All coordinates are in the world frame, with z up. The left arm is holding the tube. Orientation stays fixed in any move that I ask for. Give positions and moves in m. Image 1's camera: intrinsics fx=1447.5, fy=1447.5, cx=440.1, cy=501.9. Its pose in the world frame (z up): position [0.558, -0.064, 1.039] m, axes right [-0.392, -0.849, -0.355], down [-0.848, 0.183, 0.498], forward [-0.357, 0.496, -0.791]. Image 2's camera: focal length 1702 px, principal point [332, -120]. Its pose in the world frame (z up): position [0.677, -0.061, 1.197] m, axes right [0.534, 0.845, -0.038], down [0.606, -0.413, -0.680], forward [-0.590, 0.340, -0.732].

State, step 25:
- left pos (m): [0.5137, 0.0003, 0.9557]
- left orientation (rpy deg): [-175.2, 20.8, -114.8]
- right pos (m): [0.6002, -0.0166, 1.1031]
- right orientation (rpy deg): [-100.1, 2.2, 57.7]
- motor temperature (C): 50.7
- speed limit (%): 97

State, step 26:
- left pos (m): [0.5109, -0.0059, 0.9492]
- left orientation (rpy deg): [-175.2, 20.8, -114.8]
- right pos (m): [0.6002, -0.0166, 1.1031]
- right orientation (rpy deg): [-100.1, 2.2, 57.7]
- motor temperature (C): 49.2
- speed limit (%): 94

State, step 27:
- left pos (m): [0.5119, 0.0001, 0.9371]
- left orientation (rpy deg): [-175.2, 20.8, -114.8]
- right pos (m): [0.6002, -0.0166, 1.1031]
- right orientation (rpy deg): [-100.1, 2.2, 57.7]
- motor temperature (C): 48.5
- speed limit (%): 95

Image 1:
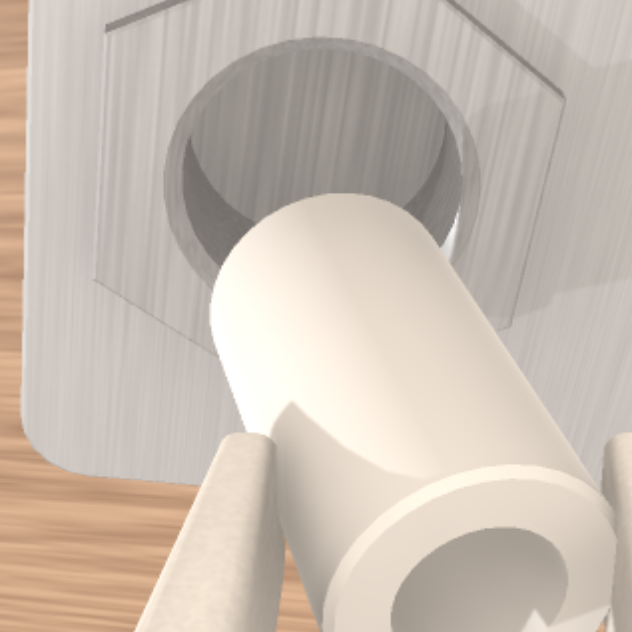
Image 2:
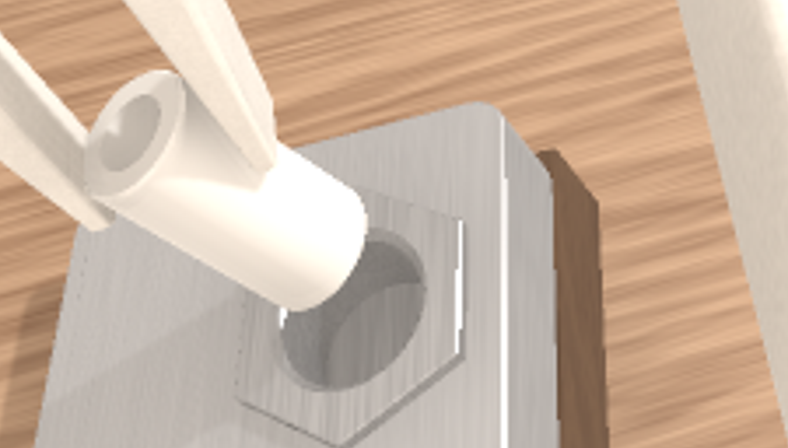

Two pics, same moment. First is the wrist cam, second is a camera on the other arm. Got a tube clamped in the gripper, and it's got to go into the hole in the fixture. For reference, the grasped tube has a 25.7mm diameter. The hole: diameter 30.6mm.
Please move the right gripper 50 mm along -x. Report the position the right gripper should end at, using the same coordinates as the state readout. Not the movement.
[0.5502, -0.0166, 1.1031]

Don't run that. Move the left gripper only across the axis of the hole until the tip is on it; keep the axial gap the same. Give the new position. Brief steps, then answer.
Now at [0.5119, 0.0001, 0.9371]
Move by [0.0068, -0.0034, 0.0006]
x: 0.5119 + 0.0068 = 0.5187
y: 0.0001 - 0.0034 = -0.0033
z: 0.9371 + 0.0006 = 0.9377
Answer: [0.5187, -0.0033, 0.9377]

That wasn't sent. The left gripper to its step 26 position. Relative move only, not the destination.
[-0.0010, -0.0060, 0.0121]
